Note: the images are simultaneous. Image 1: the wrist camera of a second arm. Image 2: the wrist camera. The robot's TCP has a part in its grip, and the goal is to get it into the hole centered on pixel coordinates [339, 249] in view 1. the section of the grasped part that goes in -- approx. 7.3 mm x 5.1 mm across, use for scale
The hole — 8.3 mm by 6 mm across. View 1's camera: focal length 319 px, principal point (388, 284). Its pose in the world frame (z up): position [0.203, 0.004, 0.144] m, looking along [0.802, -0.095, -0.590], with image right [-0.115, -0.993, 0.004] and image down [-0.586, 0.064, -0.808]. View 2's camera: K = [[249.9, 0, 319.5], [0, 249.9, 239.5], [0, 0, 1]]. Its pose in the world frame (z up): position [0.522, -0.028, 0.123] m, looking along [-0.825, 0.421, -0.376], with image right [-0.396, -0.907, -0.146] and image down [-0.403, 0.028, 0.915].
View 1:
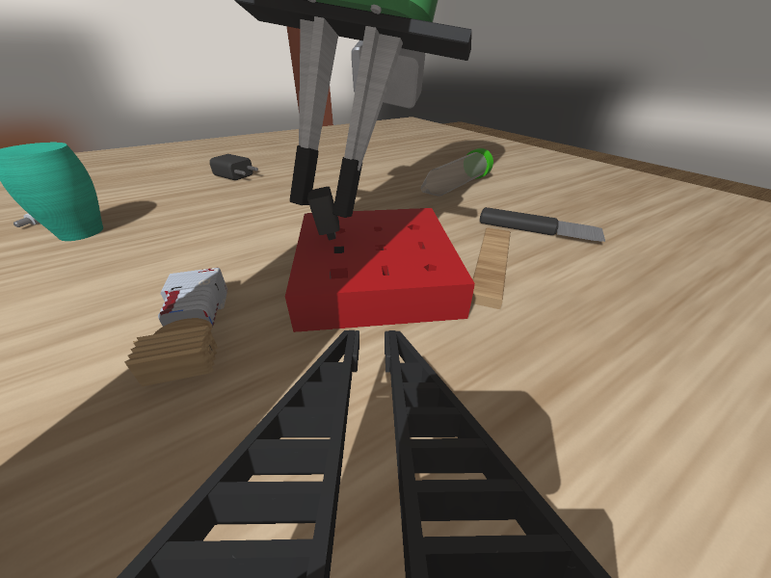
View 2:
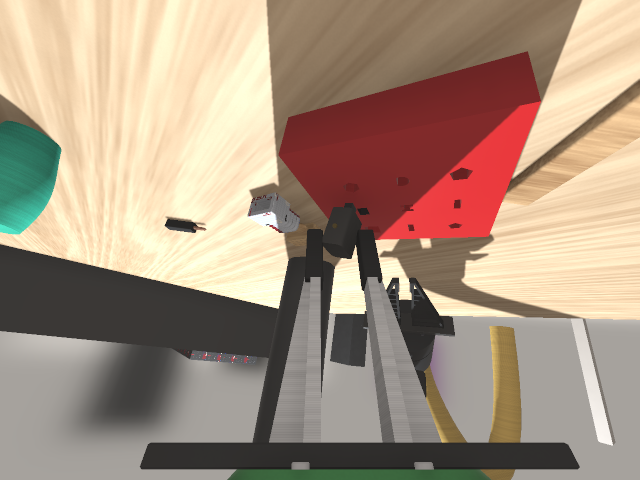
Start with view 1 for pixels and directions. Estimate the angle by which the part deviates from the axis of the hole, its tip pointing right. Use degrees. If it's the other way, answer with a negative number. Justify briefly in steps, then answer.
Tip at (332, 237)
30 mm back along its center line: (319, 193)
If it were straight, that would be at (327, 193)
The difference has a component of 8.2 px left
At about 1.66 px/mm, that's 8.2 / 1.66 = 4.9 mm
Its rear end leans asin(4.9 / 30) = 9° that way, so its tip points right
=> 9

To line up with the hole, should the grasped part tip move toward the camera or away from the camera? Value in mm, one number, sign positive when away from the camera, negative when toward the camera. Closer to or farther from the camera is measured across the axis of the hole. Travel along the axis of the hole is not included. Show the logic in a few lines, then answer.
View 1: tip at (332, 237), hole at (339, 249)
View 2: tip at (351, 206), hole at (363, 211)
Let g be the gap along the axis, d the offset away from view 1's camera, and s the offset to the right in view 1
s ≈ -3.5 mm
In view 1 it looks 8.5 mm out along the axis: 0.87 g + 0.49 d = 8.5
In view 2 it looks -2.8 mm out along the axis: 0.87 g - 0.46 d - 0.18 s = -2.8
Solving: g = 2.7 mm, d = 12.6 mm
=> -12.6

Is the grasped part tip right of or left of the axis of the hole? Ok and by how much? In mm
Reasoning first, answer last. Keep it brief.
Tip at (332, 237), hole at (339, 249)
Gap along the axis ≈ 2.7 mm
Pushed straight in, it lands at (332, 241)
Its miss has a component of 5.4 px left
Scale that way ≈ 1.54 px/mm
Offset = 5.4 / 1.54 = 3.5 mm
=> 3.5 mm left
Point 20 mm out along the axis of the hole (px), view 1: (336, 221)
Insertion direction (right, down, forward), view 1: [0.00, 0.81, 0.59]
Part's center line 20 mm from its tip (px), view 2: (341, 234)
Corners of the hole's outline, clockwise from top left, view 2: (357, 208), (366, 207), (369, 214), (360, 214)
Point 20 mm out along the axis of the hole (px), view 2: (360, 239)
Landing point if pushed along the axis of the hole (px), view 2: (351, 202)
